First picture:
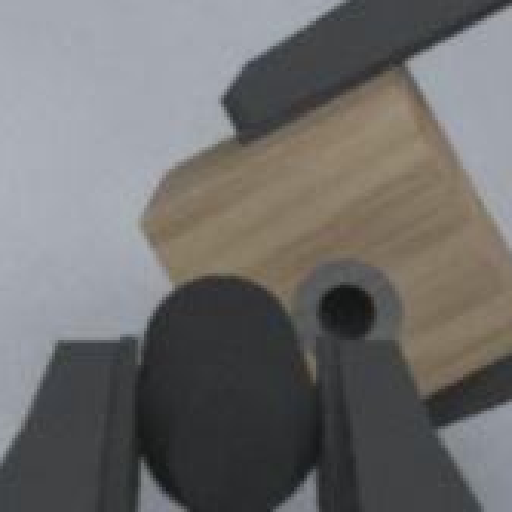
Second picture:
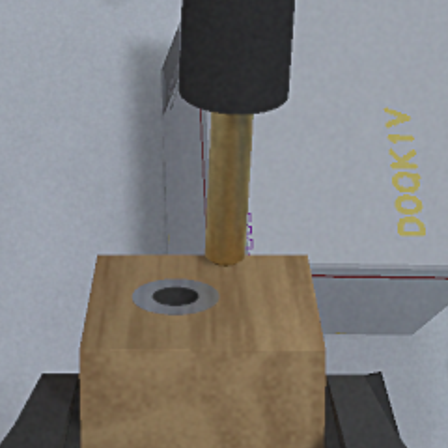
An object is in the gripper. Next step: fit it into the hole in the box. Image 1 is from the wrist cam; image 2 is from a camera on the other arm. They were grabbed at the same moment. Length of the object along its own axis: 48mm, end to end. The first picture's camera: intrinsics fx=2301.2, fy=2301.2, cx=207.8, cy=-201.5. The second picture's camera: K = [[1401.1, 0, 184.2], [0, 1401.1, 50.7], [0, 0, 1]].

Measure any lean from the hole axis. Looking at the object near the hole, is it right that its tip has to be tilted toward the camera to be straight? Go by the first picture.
Yes

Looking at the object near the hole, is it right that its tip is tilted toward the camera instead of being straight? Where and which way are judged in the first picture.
No
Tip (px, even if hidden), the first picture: (214, 311)
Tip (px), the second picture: (224, 259)
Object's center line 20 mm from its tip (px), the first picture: (221, 359)
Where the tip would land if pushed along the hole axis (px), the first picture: (215, 310)
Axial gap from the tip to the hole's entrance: 0.0 cm
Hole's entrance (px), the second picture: (175, 296)
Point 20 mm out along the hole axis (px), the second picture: (174, 88)
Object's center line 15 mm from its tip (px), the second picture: (232, 120)
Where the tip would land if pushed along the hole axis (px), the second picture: (224, 262)
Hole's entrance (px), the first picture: (346, 313)
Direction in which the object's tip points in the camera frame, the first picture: [-0.02, 0.07, 1.00]

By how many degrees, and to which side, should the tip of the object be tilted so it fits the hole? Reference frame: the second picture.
2° to the right

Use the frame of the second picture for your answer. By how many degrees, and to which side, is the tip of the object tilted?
2° to the left
